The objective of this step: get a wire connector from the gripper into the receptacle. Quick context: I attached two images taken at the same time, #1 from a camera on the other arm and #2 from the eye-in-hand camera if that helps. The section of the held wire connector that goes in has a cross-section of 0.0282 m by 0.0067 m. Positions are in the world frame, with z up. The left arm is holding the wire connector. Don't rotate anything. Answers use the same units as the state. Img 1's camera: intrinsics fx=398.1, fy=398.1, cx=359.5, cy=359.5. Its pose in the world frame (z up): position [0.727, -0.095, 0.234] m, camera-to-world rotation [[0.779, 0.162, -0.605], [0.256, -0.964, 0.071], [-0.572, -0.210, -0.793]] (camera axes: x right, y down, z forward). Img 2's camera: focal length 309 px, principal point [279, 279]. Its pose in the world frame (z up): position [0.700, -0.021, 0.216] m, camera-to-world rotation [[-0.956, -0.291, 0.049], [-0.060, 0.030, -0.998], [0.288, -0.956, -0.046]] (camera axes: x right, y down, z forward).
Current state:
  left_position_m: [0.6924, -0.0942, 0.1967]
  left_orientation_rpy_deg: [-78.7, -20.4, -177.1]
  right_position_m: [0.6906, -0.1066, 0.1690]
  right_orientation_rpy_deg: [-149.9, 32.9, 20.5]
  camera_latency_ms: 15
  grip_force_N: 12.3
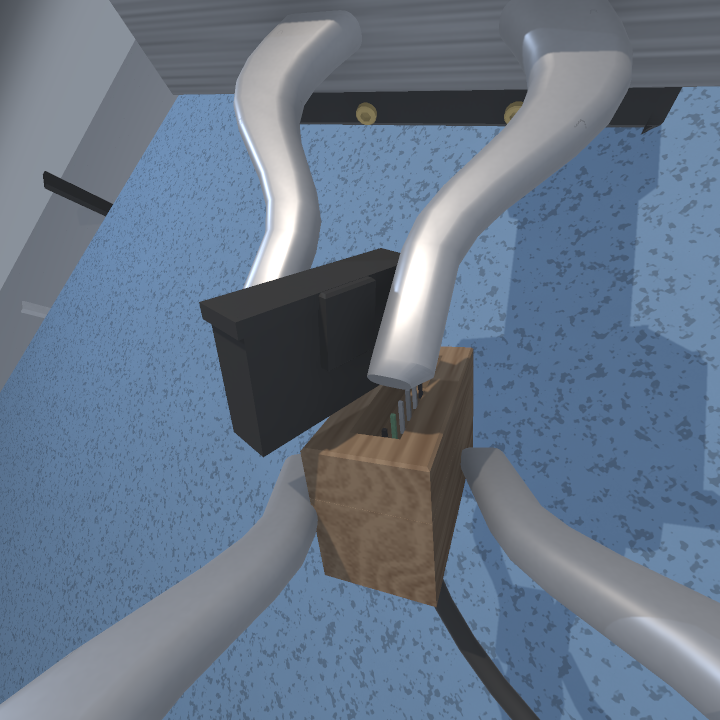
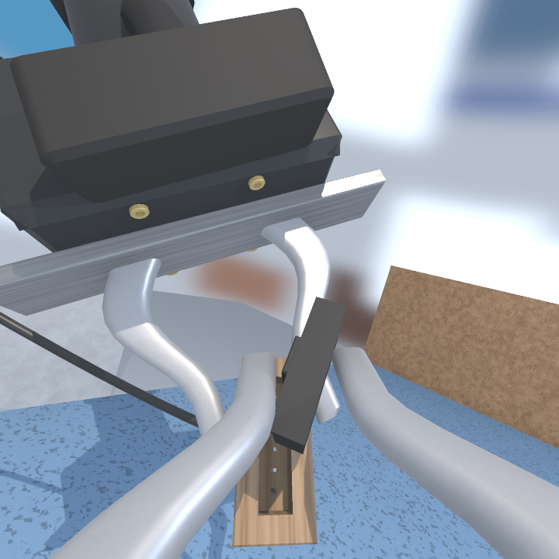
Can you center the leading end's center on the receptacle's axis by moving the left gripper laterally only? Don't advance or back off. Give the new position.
[0.6970, -0.0871, 0.1861]

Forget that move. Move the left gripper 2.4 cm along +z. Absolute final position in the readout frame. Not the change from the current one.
[0.6924, -0.0942, 0.2207]
